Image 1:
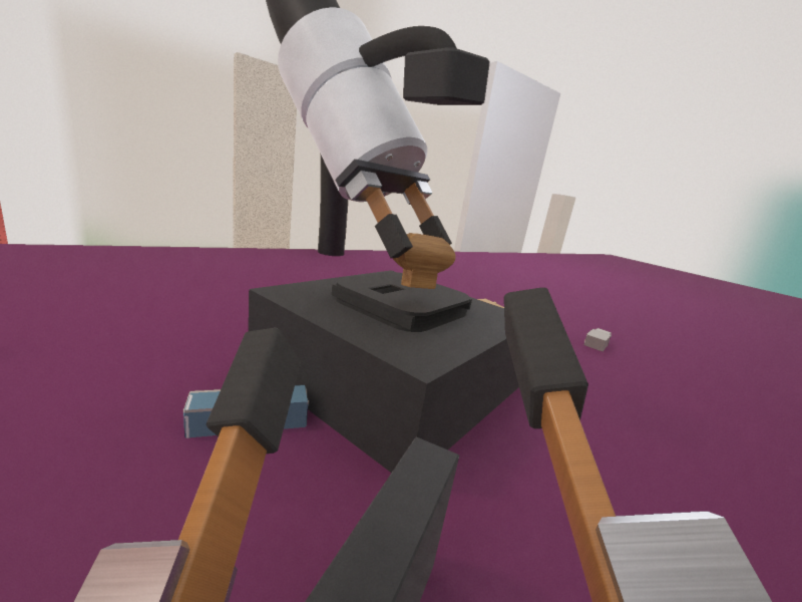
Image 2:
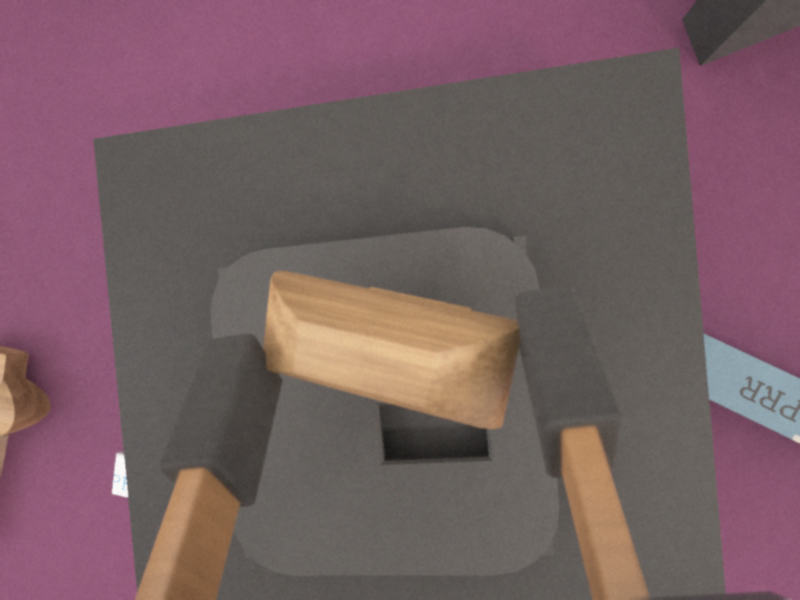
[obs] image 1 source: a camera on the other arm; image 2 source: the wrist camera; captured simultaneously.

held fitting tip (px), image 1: [418, 287]
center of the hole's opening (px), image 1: [387, 288]
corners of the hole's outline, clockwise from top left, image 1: [368, 288], [391, 284], [404, 289], [382, 293]
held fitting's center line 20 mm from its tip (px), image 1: [422, 259]
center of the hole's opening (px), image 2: [432, 431]
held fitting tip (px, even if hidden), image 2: [417, 319]
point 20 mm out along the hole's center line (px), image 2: [424, 458]
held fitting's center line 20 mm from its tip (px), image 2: [391, 339]
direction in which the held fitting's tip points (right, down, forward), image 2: [0.28, -0.15, 0.95]
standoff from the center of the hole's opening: 9.5 mm
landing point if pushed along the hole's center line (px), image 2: [422, 317]
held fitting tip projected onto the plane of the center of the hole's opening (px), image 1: [416, 299]
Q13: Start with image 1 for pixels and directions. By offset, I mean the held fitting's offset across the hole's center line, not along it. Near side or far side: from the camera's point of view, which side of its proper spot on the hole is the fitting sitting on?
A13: Near side
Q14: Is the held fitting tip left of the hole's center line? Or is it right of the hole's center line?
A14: right
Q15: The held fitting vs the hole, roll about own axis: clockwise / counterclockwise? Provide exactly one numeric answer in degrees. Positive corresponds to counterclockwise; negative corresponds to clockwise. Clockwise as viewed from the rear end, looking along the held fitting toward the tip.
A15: -16.4
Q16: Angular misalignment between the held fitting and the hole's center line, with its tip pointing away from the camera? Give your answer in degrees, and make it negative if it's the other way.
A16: -10.3
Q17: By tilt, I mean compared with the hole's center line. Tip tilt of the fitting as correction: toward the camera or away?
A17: As correction, the tip should be tilted 10.3° away from the camera.
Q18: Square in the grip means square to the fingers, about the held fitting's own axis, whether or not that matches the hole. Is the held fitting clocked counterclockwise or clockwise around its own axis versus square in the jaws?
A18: clockwise
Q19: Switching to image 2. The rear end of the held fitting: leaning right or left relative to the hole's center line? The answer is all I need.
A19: left
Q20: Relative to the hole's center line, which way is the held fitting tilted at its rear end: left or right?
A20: left
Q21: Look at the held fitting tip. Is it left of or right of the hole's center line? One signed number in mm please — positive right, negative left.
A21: -2.7
